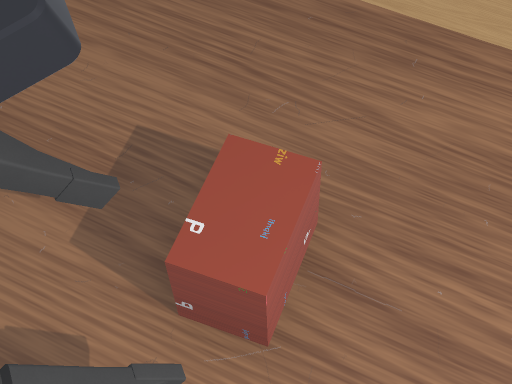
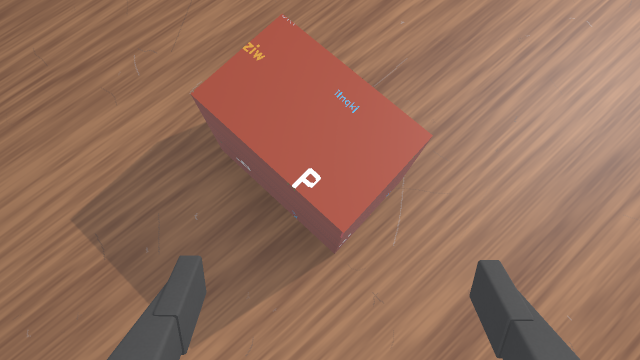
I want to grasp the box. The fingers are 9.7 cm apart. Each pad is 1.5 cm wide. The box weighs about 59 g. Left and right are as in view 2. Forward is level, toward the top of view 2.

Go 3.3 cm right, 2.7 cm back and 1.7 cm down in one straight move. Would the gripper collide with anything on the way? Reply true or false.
false
